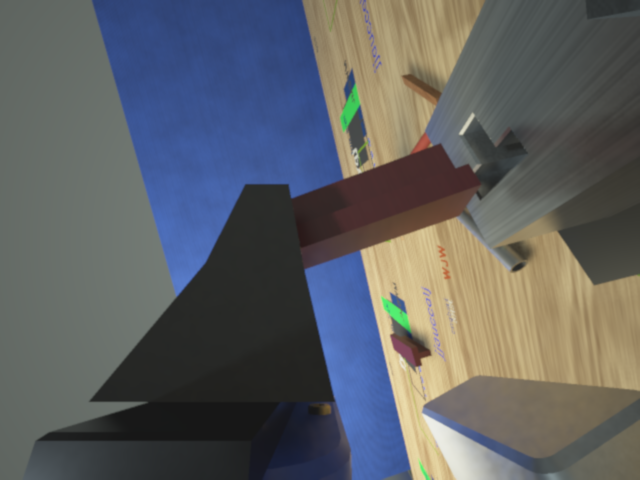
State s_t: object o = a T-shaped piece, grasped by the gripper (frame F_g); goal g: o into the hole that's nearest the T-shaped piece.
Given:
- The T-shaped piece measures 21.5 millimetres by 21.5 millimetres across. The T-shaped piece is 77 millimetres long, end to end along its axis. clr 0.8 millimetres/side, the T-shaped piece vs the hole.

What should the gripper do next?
Swing the T-shaped piece's back end 7 degrees up in the image and 10 degrees towards the camera, pivoting on its tip. Move the T-shaped piece 5.3 mm up in the image and 2.0 mm away from the camera. Then push it straight in.
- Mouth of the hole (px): (482, 150)
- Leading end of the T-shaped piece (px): (453, 174)
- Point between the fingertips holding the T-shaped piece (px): (277, 215)
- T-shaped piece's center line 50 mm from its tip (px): (309, 226)
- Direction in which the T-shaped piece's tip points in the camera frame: [0.94, -0.33, -0.08]
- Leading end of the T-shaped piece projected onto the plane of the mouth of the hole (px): (489, 166)
